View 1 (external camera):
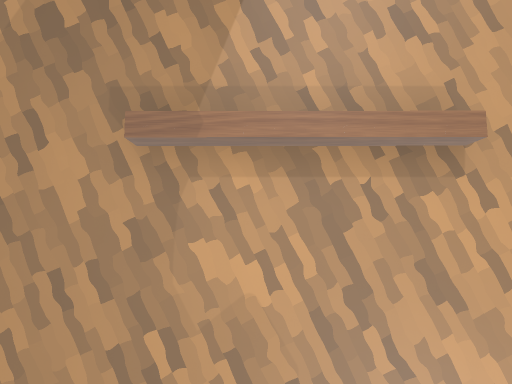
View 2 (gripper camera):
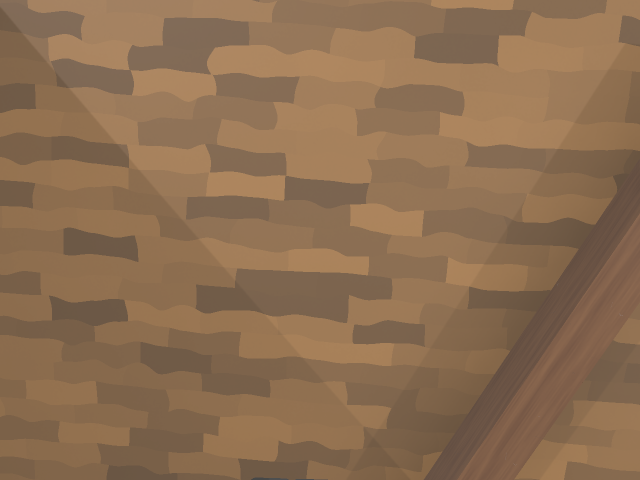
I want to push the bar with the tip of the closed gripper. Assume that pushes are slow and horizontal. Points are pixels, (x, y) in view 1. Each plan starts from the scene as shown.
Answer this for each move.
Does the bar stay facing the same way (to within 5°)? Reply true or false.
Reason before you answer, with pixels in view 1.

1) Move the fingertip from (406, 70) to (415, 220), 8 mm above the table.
Center of mass: (303, 129)
Looking along the push, its line passes 68 mm left of the center of mass.
Pushing on the left turns it clockwise.
Answer: false

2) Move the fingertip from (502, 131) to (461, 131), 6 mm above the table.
Center of mass: (303, 129)
The line of the push goes through the center of mass.
That leaves almost no lever to turn it.
Answer: true

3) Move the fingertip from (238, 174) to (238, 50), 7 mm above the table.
Center of mass: (303, 129)
Looking along the push, its line passes 41 mm left of the center of mass.
Pushing on the left turns it clockwise.
Answer: false

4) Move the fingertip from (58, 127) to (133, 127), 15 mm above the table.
Center of mass: (303, 129)
The line of the push goes through the center of mass.
That leaves almost no lever to turn it.
Answer: true

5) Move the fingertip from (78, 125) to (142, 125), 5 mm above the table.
Center of mass: (303, 129)
Looking along the push, its line passes 4 mm left of the center of mass.
That leaves almost no lever to turn it.
Answer: true
